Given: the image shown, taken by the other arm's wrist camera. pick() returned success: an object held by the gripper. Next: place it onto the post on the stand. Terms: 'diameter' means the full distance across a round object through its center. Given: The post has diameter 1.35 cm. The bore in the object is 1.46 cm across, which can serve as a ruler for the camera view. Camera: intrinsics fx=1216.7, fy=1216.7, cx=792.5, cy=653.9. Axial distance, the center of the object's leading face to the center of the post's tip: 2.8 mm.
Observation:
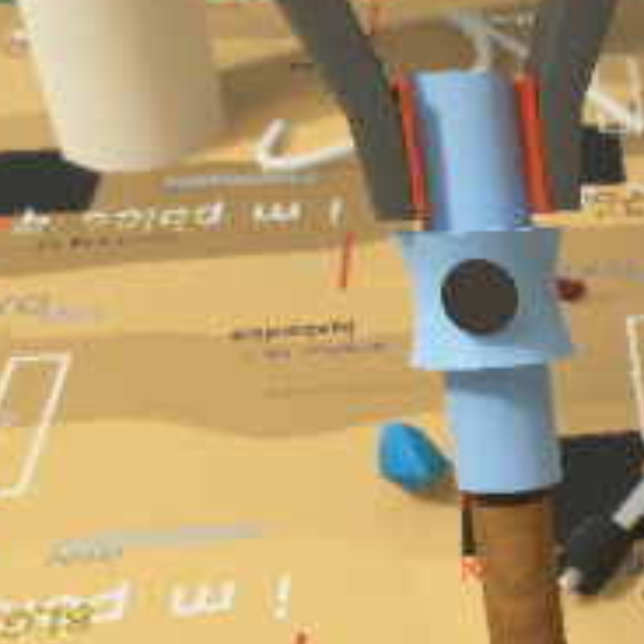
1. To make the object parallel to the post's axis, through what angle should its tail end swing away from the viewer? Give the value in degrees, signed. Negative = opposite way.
0.0
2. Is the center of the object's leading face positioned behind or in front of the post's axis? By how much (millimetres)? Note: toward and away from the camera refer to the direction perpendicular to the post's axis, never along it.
Can't tell exactly from this view: somewhere between 5.0 mm in front and 7.0 mm behind. I'd look again from closer, or from another side.
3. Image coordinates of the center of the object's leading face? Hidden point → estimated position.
(510, 482)
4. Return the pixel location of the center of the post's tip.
(509, 497)
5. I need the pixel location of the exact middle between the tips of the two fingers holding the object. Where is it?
(475, 215)
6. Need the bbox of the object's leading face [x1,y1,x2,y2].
[457, 470, 561, 494]
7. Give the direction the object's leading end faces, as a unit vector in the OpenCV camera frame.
[0.04, 0.93, 0.36]
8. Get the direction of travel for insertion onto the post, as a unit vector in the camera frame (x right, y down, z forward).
[0.04, 0.93, 0.36]
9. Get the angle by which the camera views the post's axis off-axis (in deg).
77.2
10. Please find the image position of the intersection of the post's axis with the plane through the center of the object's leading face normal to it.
(507, 482)
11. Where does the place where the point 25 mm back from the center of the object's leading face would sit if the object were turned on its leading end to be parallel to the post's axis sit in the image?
(490, 334)
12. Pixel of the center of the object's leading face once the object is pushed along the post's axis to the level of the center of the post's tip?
(512, 497)
